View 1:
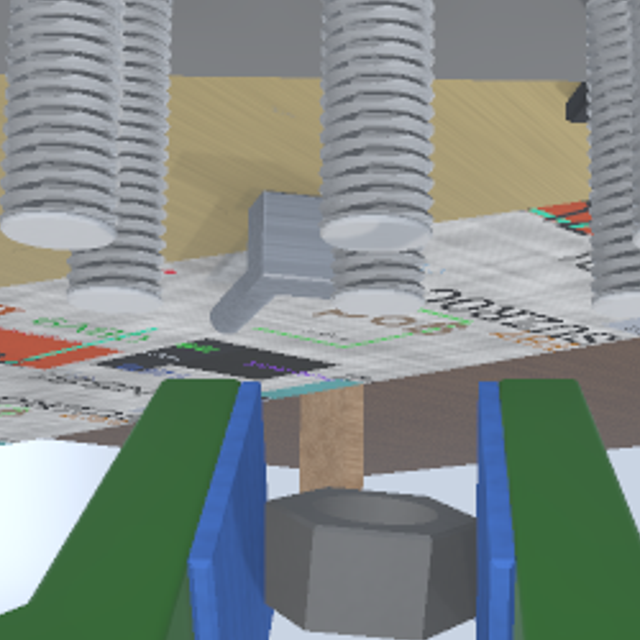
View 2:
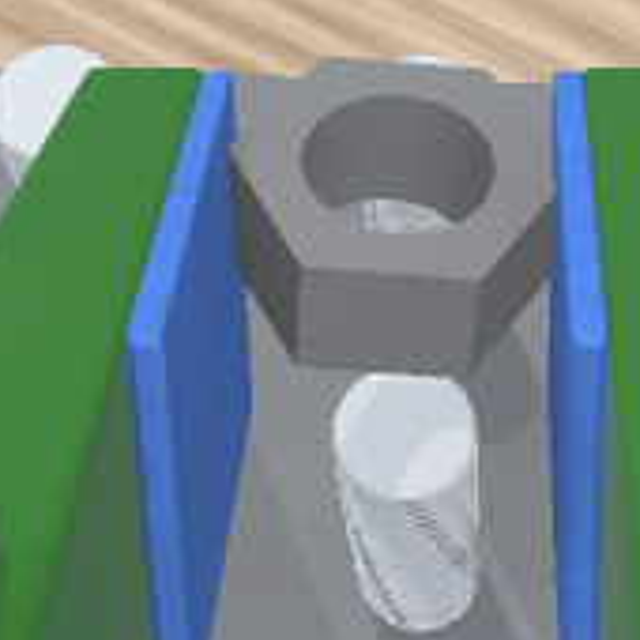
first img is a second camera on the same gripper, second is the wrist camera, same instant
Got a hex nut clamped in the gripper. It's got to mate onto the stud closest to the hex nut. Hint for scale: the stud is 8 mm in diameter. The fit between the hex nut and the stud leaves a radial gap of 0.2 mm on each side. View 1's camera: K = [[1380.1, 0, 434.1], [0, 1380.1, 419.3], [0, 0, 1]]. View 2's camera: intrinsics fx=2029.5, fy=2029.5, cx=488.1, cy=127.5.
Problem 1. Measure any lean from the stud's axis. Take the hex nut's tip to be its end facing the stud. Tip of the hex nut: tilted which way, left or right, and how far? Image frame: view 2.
8° to the left

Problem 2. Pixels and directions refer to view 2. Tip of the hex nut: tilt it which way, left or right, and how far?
8° to the right

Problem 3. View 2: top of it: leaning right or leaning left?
right

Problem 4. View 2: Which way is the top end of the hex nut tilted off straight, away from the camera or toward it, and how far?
Away from the camera, 16 degrees

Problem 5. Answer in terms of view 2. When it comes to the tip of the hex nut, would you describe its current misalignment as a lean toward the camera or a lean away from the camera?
Toward

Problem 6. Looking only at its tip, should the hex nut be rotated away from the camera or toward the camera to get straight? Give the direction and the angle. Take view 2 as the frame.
Away from the camera, 16°

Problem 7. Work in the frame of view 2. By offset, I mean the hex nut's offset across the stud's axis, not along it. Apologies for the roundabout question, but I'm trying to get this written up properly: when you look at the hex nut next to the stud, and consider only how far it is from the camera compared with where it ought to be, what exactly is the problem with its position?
It's too far from the camera
